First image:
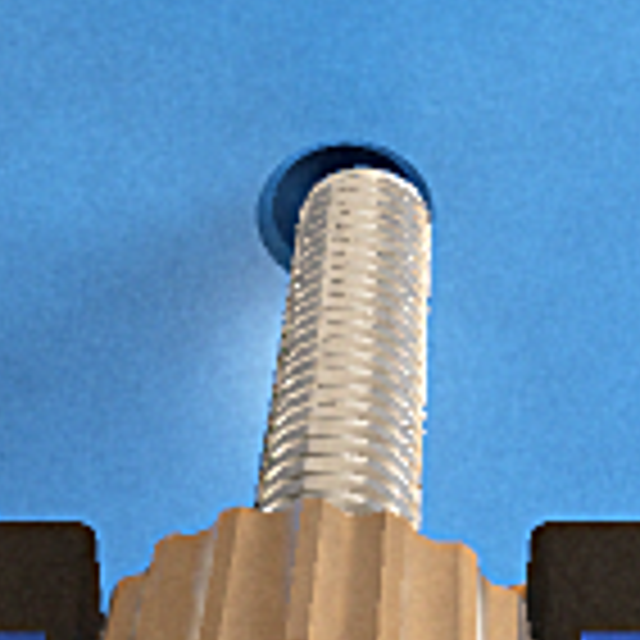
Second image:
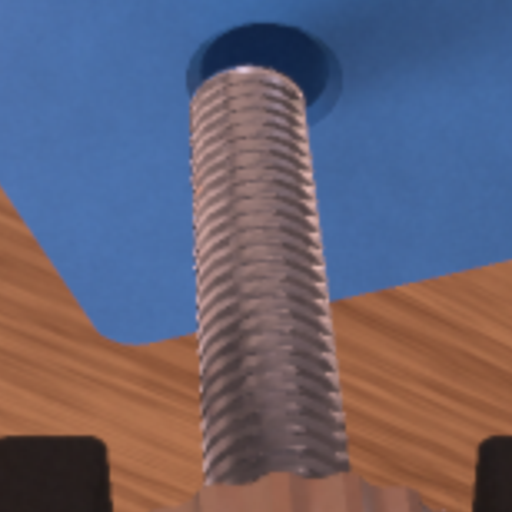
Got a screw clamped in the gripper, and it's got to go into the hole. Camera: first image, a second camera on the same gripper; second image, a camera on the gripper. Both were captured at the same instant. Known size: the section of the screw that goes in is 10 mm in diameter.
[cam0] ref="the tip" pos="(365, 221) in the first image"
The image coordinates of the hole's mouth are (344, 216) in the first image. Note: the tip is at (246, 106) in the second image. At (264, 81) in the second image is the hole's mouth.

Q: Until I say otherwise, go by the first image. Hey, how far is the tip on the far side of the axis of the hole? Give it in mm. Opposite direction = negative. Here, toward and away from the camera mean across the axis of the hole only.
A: -0.8
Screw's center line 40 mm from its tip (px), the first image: (325, 625)
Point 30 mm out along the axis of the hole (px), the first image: (352, 487)
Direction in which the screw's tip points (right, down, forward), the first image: [0.08, -0.43, 0.90]
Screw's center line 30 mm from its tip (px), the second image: (271, 401)
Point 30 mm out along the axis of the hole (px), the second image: (258, 369)
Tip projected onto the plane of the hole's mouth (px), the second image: (247, 89)
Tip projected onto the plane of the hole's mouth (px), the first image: (364, 206)
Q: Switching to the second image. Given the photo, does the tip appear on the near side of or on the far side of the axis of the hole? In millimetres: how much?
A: Far side, 0.9 mm
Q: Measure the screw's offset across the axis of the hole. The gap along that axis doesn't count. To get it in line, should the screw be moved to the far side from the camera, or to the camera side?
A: To the camera side, 0.9 mm.
